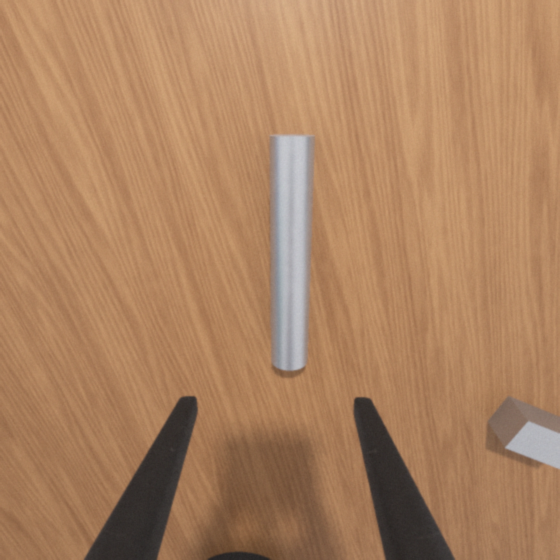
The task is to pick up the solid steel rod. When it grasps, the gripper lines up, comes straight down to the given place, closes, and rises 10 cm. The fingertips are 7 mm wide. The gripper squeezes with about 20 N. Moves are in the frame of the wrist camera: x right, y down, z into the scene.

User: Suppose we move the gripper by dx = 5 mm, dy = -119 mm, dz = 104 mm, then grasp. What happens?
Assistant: The fingers miss it, and close on air.

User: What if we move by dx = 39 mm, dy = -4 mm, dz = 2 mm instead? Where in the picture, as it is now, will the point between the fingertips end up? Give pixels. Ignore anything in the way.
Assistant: (419, 389)

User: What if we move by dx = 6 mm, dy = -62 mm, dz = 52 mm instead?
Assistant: (292, 208)

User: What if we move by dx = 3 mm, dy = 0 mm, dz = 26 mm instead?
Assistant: (285, 380)

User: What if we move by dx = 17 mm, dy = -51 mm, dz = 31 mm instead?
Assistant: (326, 230)
